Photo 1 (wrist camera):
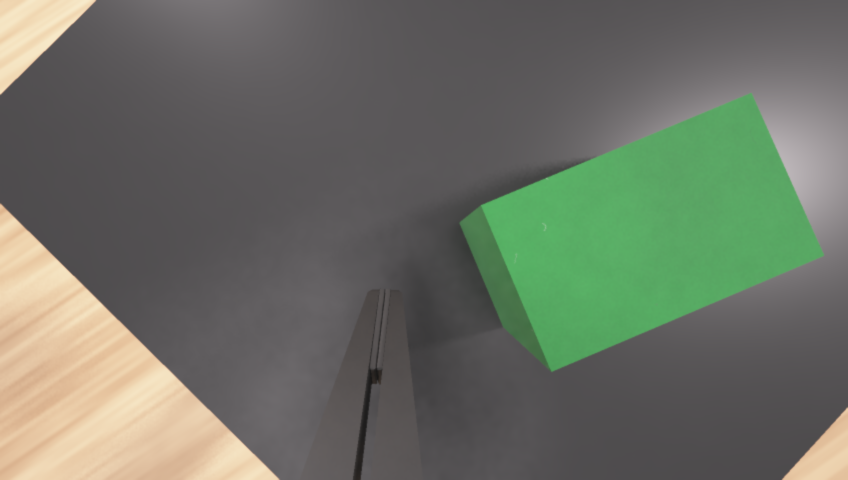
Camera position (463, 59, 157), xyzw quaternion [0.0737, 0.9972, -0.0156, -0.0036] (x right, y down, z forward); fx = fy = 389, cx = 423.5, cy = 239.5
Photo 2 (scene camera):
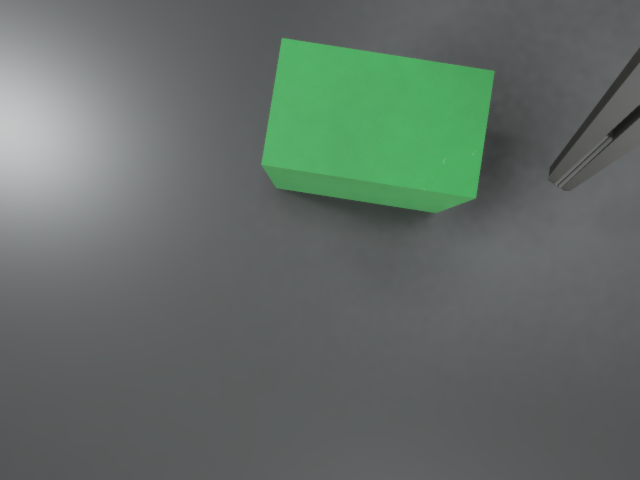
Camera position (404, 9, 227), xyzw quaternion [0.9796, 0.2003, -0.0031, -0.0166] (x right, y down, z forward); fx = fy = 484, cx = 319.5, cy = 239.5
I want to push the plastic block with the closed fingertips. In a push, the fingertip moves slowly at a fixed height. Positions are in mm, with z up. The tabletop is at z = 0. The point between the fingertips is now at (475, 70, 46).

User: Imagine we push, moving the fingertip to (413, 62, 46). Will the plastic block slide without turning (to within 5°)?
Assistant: Yes.

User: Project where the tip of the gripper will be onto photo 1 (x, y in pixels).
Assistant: (596, 237)

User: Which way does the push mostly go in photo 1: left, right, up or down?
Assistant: right
